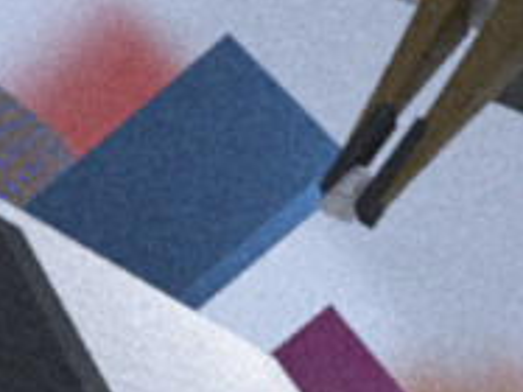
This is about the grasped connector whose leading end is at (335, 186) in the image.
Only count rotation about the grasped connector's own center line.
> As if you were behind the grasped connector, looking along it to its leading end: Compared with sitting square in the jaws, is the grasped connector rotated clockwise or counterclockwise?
counterclockwise

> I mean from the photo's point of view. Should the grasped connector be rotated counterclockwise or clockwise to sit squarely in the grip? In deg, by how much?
counterclockwise, 17°
